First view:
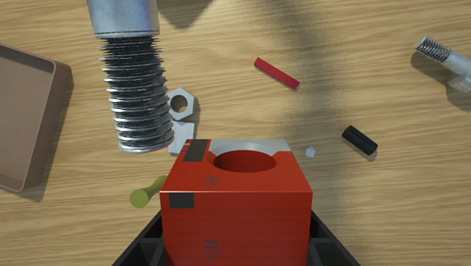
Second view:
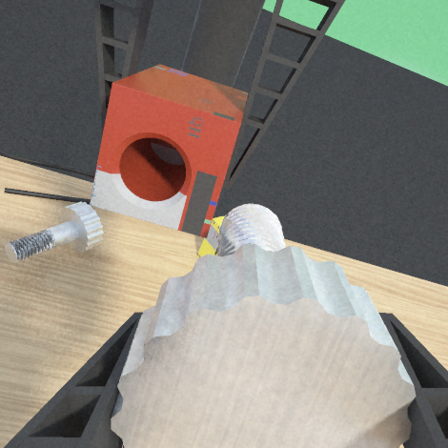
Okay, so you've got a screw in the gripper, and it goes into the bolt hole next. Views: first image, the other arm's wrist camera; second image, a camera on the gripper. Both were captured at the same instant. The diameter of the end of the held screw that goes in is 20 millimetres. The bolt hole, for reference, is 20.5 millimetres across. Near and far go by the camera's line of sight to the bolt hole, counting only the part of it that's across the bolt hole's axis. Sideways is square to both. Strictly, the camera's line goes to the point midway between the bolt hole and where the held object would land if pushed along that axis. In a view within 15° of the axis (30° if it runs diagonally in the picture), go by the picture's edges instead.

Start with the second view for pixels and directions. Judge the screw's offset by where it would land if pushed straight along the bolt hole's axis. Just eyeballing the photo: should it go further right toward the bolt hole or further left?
It should go further left.
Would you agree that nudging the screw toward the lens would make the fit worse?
No
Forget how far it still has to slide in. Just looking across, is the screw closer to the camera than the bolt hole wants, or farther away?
farther away
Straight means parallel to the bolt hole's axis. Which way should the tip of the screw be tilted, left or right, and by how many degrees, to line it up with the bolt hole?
Right, 3 degrees
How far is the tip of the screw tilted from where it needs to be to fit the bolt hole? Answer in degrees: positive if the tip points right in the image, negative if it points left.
-3°
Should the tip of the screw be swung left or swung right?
It should be swung right.
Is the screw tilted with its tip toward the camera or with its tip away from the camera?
It's tilted 3° with its tip away from the camera.
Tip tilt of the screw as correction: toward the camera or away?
As correction, the tip should be tilted 3° toward the camera.
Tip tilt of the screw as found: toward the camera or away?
As found, the tip is tilted 3° away from the camera.
